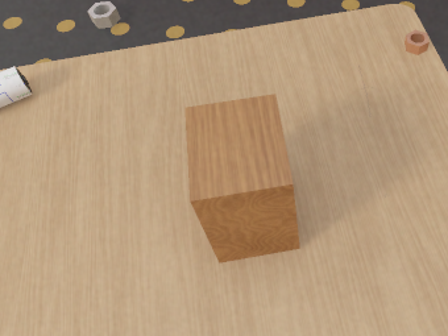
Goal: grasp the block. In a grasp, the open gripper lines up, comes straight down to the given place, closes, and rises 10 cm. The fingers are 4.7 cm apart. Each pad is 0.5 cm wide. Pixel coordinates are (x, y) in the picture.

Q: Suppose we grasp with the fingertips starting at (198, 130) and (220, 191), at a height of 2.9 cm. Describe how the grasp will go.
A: A finger hits the block on the way in.
